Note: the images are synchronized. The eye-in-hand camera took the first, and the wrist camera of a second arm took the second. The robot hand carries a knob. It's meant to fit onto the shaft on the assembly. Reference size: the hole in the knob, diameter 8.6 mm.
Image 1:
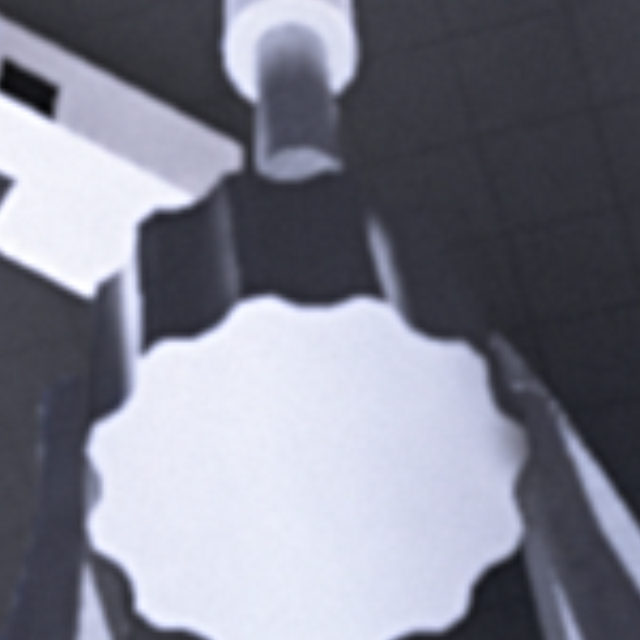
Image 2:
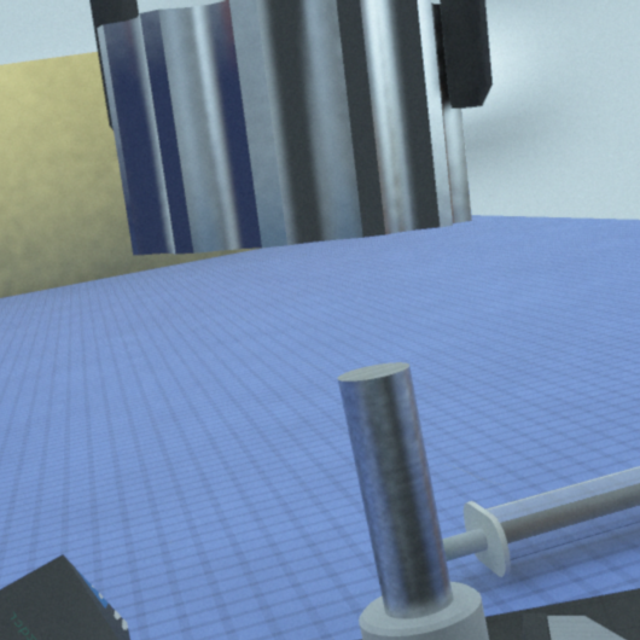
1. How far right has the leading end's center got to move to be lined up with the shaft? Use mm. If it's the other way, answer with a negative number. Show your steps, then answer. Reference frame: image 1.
Leading end at (281, 339), shaft at (300, 185)
Gap along the axis ≈ 16.4 mm
Pushed straight on, it lands at (276, 240)
Its miss has a component of 27.0 px left
Scale that way ≈ 10.25 px/mm
Offset = 27.0 / 10.25 = 2.6 mm
Answer: 2.6
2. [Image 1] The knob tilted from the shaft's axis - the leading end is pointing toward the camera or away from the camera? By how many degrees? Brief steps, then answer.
Leading end at (281, 339)
20 mm back along its center line: (304, 479)
If it were straight, that would be at (287, 488)
The difference has a component of 8.3 px toward the camera
At about 10.24 px/mm, that's 8.3 / 10.24 = 0.8 mm
Its tail end leans asin(0.8 / 20) = 2° that way, so its leading end points away from the camera
Answer: Away, 2 degrees
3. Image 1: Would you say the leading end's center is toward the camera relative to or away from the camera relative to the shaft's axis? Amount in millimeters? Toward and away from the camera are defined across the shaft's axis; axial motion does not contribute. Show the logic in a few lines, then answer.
Image 1: leading end at (281, 339), shaft at (300, 185)
Image 2: leading end at (304, 235), shaft at (373, 371)
Let g be the gap along the axis, d the offset away from image 1's camera, and s the offset to the right in image 1
s ≈ -2.6 mm
In image 1 it looks 13.6 mm out along the axis: 0.51 g + 0.86 d + 0.01 s = 13.6
In image 2 it looks 15.3 mm out along the axis: 0.98 g - 0.17 d - 0.05 s = 15.3
Solving: g = 16.5 mm, d = 6.0 mm
Answer: Away, 6.0 mm
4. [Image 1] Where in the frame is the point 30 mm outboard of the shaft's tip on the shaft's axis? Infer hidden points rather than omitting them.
(313, 374)
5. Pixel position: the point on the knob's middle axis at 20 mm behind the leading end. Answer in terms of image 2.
(279, 36)
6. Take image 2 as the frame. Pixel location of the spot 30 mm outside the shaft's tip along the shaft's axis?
(319, 98)
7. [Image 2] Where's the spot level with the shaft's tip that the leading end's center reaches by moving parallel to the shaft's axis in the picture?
(335, 387)
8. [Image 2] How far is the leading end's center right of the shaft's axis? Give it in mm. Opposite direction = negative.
-4.4
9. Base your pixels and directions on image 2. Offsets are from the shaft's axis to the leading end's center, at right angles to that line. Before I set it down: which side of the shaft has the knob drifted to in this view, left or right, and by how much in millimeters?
Left, 4.4 millimeters
